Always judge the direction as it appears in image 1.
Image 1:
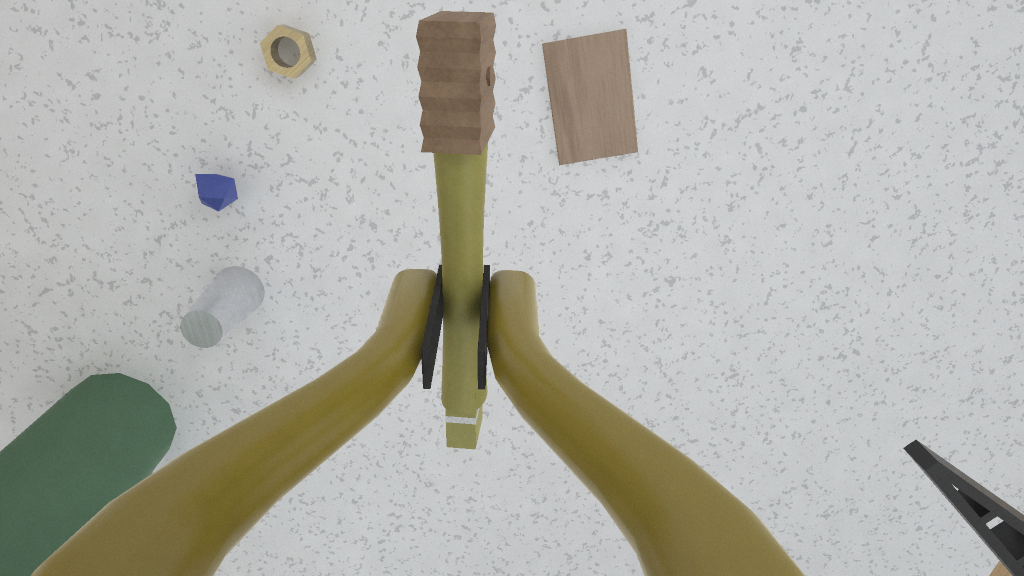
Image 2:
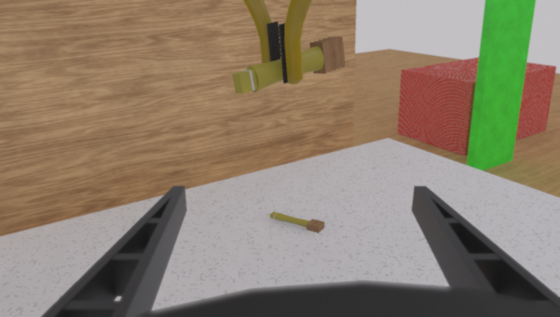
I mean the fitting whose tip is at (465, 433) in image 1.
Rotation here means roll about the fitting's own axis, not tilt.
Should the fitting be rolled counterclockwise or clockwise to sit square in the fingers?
counterclockwise
